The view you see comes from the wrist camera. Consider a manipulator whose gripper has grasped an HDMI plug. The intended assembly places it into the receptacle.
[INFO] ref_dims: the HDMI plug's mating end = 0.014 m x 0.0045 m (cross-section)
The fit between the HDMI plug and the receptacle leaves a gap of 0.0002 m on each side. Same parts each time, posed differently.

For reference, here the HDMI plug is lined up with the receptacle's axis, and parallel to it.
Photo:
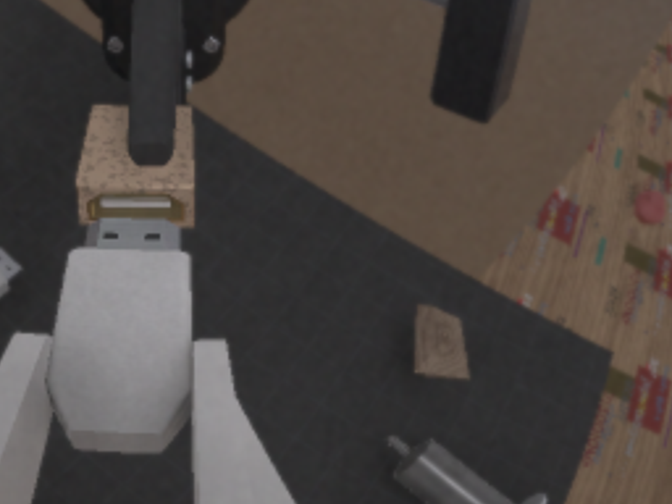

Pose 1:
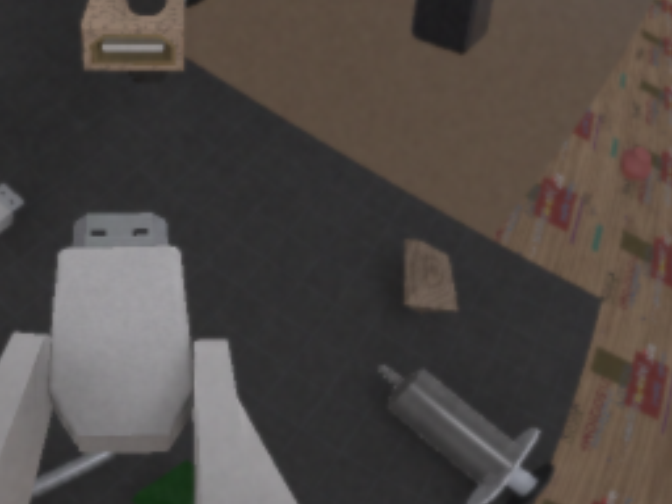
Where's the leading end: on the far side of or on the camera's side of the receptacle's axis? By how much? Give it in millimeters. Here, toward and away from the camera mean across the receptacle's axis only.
14.9 mm to the far side
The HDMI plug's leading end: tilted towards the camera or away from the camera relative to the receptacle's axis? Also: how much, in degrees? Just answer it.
2.0 deg towards
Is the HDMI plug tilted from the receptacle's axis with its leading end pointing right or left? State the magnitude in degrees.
4.6 deg left
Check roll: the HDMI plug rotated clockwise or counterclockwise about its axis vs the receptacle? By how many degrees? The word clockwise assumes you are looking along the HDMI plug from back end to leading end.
0.0 deg

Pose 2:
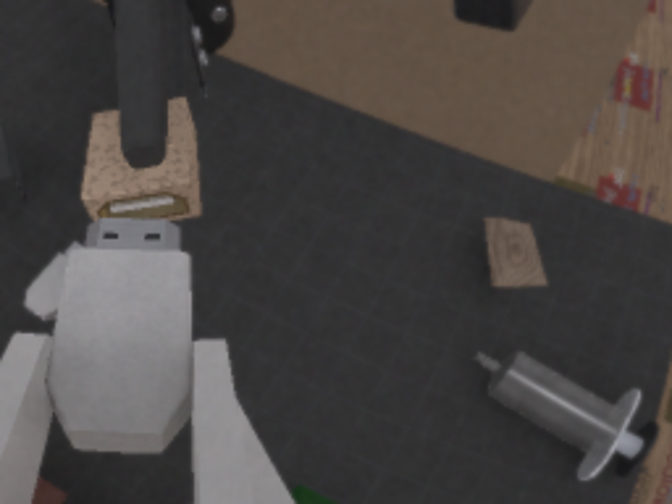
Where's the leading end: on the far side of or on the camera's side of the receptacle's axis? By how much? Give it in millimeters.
5.2 mm to the camera's side
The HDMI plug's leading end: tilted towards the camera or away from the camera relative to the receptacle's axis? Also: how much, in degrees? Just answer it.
4.7 deg away
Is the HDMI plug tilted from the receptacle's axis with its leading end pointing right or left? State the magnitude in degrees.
1.3 deg right
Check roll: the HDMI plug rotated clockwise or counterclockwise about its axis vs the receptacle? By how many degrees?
13.7 deg clockwise

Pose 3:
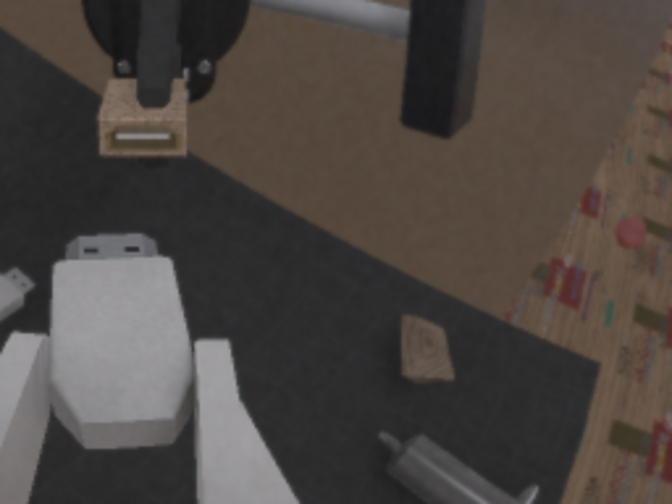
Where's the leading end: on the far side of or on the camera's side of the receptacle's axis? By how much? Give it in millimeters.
0.6 mm to the far side
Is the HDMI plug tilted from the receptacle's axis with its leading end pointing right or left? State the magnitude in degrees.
8.0 deg left
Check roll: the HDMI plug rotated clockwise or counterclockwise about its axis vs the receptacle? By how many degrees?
0.6 deg clockwise

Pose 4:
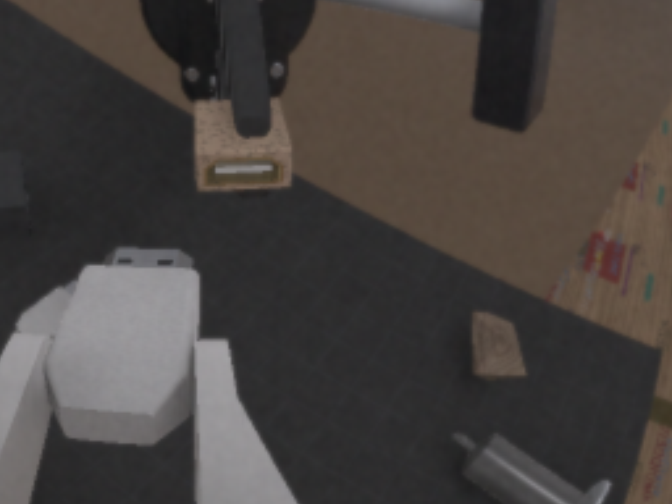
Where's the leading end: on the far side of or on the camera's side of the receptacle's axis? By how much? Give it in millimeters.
0.8 mm to the far side
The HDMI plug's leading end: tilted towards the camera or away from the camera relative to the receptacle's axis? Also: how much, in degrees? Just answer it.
8.0 deg away
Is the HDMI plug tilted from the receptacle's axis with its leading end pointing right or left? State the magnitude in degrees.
2.3 deg right
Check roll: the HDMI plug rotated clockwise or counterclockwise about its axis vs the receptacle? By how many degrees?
0.5 deg clockwise

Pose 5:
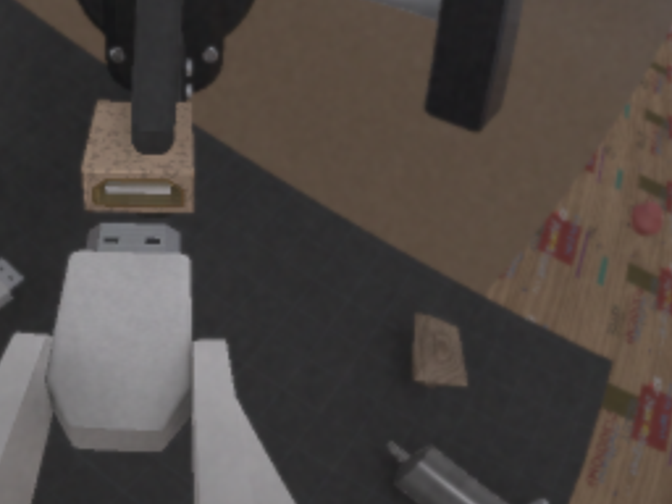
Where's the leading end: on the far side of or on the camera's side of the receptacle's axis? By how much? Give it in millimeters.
0.0 mm
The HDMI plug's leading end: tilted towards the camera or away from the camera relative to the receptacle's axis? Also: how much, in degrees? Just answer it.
0.1 deg away
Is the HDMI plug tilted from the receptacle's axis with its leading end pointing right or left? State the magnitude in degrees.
0.0 deg
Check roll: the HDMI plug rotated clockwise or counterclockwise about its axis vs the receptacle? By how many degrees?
0.0 deg

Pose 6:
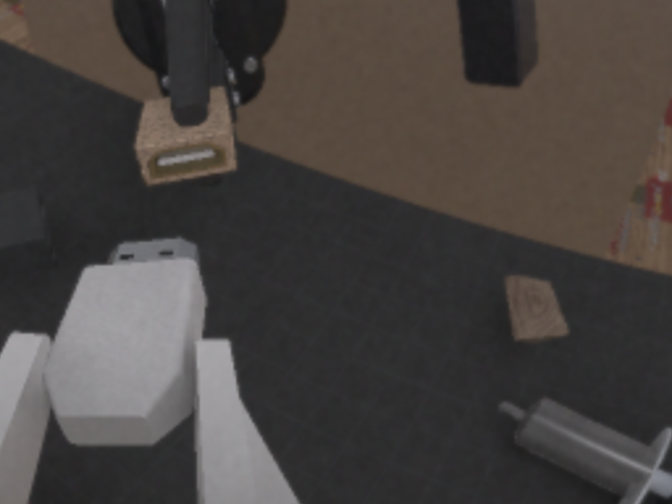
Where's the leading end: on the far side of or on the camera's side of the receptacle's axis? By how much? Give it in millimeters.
1.6 mm to the far side
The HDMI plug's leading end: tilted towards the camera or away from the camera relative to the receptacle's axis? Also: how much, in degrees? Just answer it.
1.7 deg away
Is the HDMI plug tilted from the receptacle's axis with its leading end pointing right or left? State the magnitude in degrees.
4.1 deg right
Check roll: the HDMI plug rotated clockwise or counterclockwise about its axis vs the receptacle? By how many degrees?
0.8 deg clockwise

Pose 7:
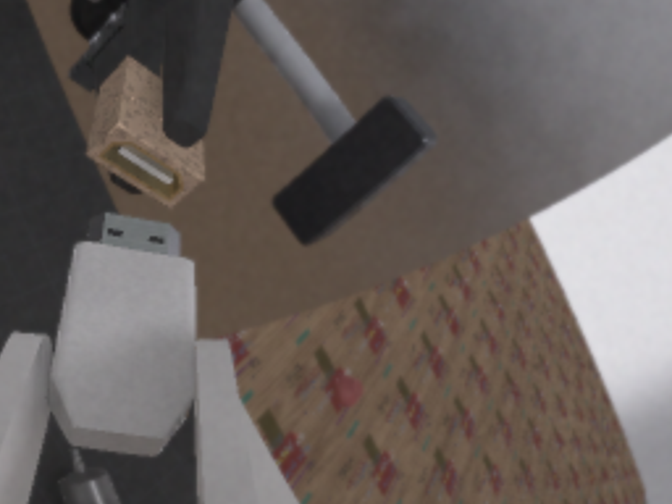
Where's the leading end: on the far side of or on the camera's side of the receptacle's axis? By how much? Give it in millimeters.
1.4 mm to the far side
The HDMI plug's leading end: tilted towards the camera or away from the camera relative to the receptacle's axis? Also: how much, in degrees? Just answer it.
0.3 deg towards
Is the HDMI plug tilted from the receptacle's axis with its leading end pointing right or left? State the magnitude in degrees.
0.3 deg right
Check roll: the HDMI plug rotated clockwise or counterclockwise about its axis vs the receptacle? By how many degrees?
27.6 deg counterclockwise
